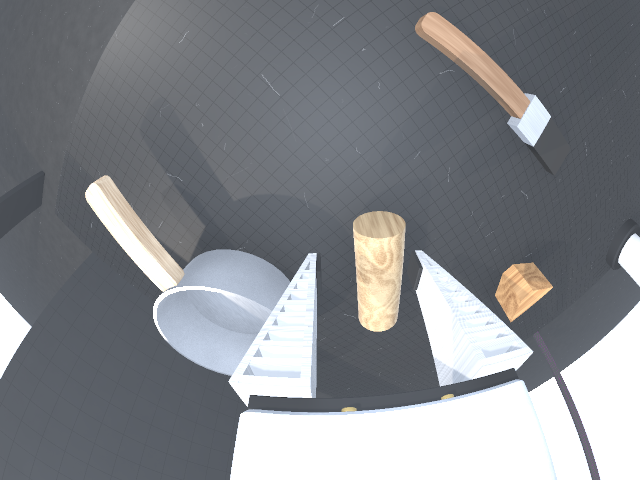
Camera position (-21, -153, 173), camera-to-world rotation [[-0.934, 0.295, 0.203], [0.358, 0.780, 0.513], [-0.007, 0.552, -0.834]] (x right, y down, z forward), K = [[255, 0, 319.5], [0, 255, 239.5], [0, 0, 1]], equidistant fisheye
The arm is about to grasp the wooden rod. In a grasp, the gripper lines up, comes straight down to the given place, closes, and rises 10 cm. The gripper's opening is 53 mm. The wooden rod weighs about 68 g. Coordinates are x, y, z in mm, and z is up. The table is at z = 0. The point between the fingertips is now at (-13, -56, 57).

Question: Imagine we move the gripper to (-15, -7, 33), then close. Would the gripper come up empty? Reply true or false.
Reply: true

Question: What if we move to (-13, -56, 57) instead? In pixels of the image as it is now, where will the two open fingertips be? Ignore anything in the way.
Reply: (321, 264) and (408, 261)

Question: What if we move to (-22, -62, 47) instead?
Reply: (332, 242) and (417, 240)

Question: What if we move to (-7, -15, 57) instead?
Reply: (334, 309) and (408, 305)

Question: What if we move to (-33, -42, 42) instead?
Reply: (357, 257) and (432, 255)

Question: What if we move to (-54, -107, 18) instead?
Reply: (355, 143) and (435, 147)

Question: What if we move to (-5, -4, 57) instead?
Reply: (336, 320) and (407, 316)

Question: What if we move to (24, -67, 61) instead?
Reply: (256, 272) and (346, 270)
